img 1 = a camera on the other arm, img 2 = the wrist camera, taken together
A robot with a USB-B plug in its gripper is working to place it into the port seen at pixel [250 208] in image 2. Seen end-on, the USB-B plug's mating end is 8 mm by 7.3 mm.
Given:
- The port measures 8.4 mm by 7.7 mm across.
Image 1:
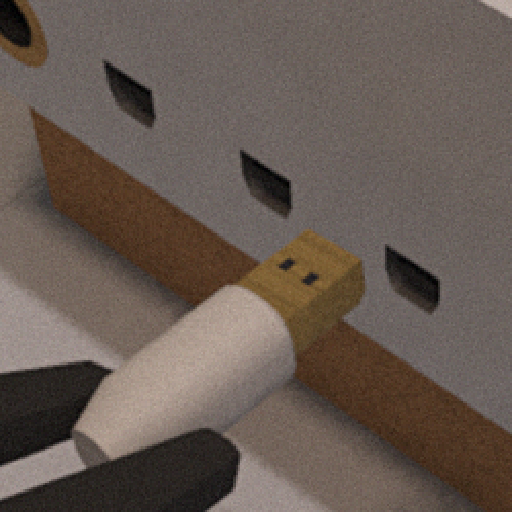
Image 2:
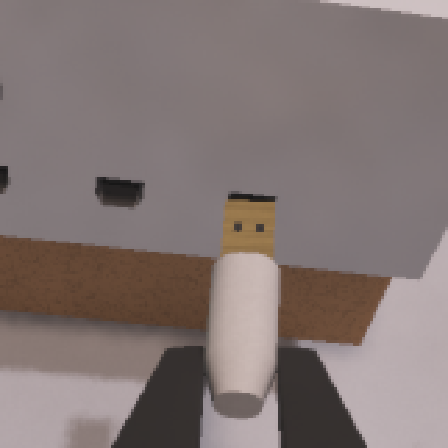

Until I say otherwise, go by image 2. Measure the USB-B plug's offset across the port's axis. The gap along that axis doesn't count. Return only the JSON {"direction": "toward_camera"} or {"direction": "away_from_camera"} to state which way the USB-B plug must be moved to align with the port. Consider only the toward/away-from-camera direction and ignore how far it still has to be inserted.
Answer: {"direction": "away_from_camera"}
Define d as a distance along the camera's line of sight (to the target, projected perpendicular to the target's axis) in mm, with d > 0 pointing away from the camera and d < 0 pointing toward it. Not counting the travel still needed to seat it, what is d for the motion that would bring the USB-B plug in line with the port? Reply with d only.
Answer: 11
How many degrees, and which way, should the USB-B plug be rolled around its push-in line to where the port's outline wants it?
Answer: 7.6° clockwise.
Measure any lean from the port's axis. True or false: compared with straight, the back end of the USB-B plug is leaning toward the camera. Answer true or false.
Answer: true
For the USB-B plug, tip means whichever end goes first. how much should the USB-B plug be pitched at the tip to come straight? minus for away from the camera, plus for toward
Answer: +1.6°
